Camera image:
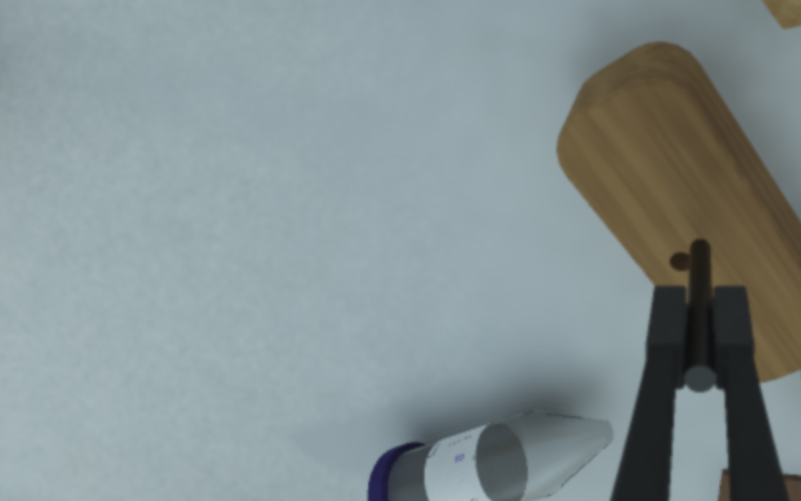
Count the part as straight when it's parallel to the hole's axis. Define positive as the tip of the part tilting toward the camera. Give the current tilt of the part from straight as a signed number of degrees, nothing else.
-13

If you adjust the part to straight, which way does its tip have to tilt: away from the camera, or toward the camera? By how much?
Toward the camera, 13 degrees

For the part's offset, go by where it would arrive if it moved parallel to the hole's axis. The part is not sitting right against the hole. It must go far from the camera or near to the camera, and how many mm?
Far from the camera, by 7 mm.

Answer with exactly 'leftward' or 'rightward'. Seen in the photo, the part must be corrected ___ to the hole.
leftward

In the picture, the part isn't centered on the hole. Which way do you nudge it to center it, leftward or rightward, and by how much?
Leftward, 4 mm
